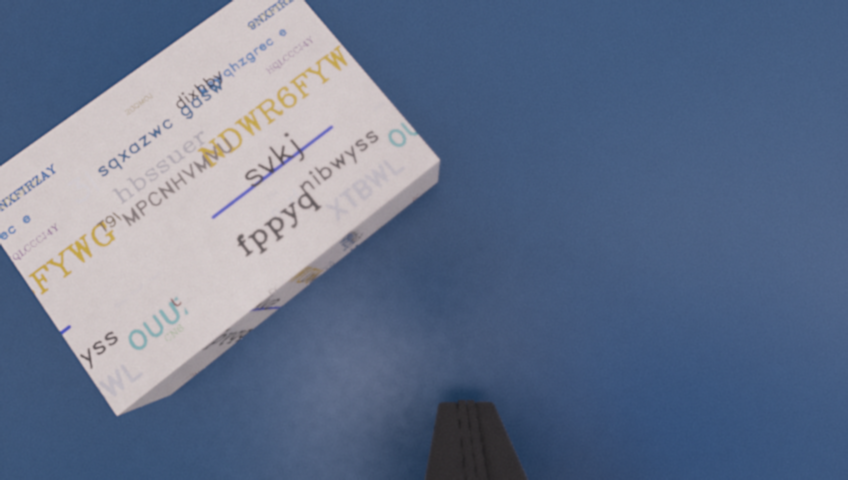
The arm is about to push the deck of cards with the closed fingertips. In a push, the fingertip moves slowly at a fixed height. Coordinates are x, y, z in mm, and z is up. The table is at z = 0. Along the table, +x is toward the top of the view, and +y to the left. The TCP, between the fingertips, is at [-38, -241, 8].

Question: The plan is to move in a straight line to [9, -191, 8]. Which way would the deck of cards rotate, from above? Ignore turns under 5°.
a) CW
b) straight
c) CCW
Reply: b

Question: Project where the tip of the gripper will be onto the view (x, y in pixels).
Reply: [279, 234]

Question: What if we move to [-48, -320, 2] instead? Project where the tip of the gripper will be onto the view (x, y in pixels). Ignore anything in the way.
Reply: [753, 445]

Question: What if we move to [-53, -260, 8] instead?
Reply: [540, 474]
